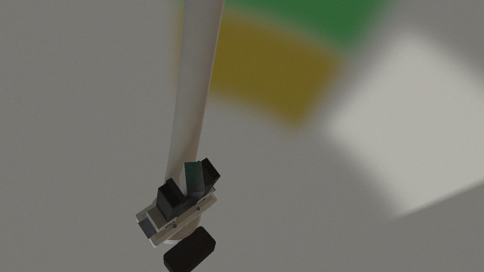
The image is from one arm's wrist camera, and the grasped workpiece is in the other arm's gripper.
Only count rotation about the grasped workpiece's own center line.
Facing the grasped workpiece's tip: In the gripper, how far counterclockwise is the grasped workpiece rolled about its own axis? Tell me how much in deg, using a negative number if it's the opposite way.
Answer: -29
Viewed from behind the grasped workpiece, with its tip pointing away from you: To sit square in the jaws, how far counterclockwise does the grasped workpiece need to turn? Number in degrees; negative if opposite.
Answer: -29
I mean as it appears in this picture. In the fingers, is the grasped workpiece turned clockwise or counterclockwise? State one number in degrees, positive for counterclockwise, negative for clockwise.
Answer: -29
